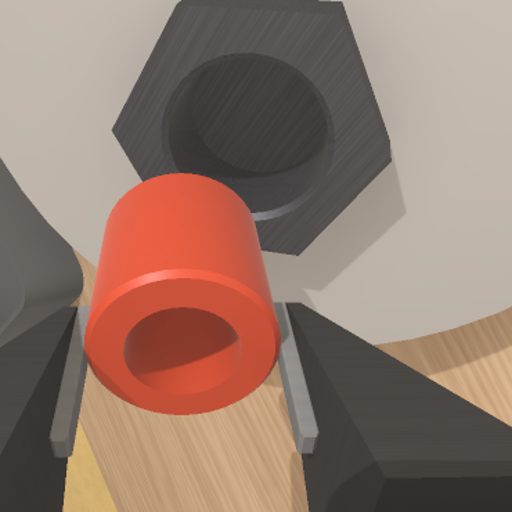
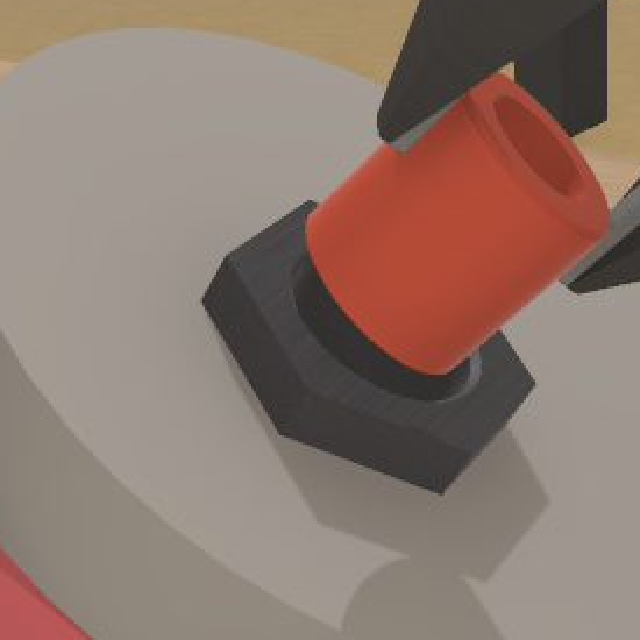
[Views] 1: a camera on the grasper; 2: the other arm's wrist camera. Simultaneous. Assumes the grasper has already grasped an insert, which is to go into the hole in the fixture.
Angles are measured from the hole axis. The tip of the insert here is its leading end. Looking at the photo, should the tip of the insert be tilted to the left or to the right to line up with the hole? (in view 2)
To the right.

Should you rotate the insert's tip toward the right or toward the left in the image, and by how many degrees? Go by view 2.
Toward the right, 13°

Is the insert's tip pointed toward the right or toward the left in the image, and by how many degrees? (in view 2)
Toward the left, 13°

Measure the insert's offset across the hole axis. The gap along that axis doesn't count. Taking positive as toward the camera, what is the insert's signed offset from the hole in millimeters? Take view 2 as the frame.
+16.9 mm

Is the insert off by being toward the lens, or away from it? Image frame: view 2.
Toward the lens, 16.9 mm.

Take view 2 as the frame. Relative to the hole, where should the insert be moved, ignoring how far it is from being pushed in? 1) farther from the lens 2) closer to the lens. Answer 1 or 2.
1

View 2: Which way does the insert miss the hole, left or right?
left

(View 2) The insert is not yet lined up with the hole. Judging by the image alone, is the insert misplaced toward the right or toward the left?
Toward the left

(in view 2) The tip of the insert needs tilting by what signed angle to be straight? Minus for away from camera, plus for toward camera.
-7°
